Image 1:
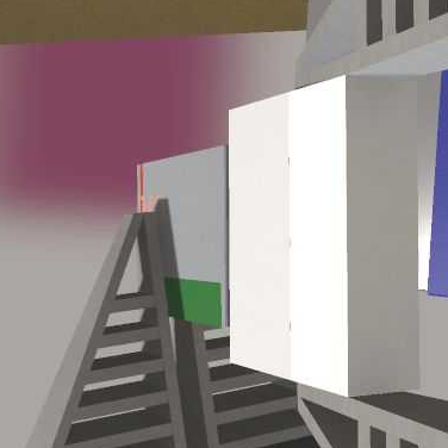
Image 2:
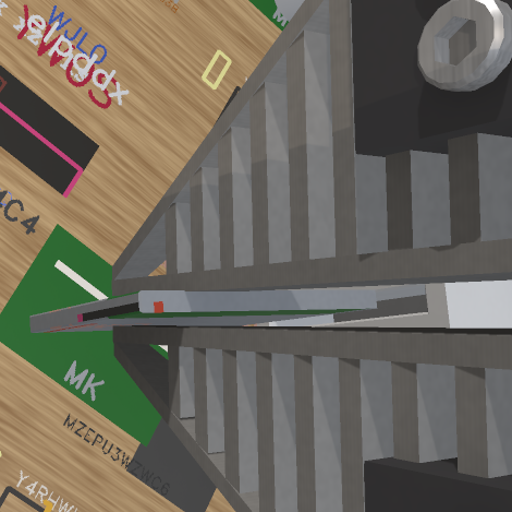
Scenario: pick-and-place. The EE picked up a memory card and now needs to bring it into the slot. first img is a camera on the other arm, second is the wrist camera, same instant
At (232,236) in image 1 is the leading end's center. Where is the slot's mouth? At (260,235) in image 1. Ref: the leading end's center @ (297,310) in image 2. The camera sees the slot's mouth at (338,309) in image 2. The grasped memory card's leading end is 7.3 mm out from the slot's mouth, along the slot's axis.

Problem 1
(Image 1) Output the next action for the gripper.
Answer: It's lined up and straight, so push it straight in.
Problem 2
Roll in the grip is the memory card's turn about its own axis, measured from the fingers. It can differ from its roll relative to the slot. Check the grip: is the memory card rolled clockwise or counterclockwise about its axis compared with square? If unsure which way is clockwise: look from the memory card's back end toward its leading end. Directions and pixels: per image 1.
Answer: Counterclockwise
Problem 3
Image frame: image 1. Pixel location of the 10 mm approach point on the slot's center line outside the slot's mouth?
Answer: (223,236)
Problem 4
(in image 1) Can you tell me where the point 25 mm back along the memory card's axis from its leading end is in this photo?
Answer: (159,237)
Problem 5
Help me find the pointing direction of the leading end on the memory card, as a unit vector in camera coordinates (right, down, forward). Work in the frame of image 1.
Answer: [0.43, -0.02, -0.90]
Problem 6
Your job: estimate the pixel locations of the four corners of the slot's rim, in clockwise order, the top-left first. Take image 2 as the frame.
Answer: (268,308), (423,284), (426,311), (270,329)
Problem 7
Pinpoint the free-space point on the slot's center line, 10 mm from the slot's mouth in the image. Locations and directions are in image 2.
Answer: (280,310)
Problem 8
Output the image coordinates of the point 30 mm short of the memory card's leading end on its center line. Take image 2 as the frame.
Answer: (93,314)
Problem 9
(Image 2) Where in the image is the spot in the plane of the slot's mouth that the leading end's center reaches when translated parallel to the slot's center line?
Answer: (339,309)
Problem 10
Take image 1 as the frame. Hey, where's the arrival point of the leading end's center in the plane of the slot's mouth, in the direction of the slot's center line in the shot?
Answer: (260,236)
